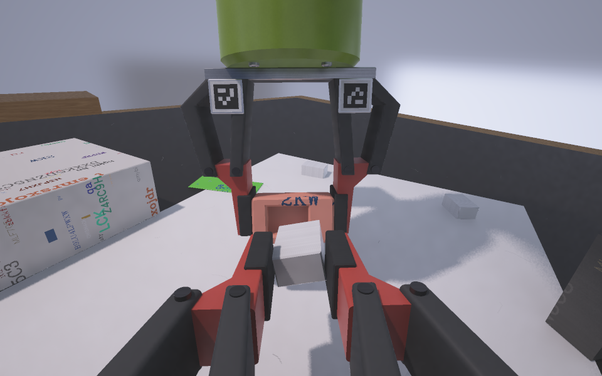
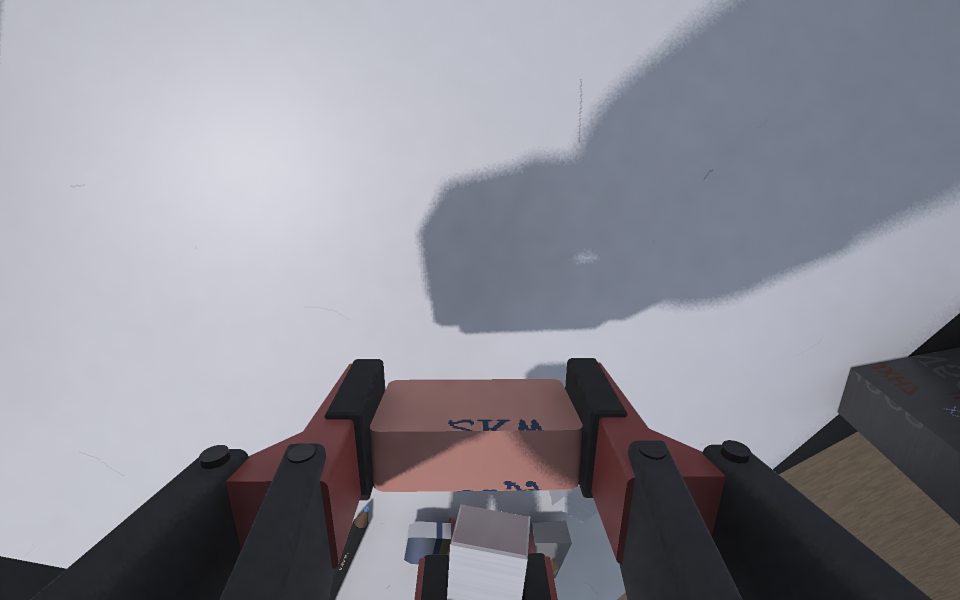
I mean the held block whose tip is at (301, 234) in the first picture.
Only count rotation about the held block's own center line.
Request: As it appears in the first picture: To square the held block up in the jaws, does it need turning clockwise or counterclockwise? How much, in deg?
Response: clockwise, 10.2 deg

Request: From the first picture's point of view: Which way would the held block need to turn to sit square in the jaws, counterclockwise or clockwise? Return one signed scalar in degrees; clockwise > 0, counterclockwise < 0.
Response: +10.2

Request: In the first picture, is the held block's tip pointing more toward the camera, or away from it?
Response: away

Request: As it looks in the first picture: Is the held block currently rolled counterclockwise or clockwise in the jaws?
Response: counterclockwise
